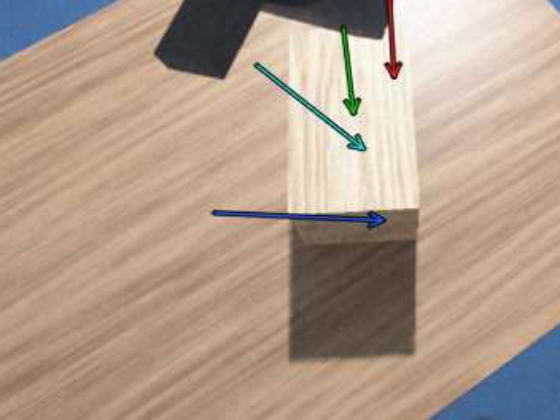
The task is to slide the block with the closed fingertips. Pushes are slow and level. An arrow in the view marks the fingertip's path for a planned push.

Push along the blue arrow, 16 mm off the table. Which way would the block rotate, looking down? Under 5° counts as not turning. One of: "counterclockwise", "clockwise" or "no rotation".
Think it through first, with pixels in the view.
The push goes from [214, 212] to [382, 220].
In the view, it goes mostly right.
The center of mass is at [355, 138]. Projected to the push's height, it's at [356, 145].
The push's line passes below the center of mass.
Pushing right, below the center of mass, turns it counterclockwise.
Answer: counterclockwise
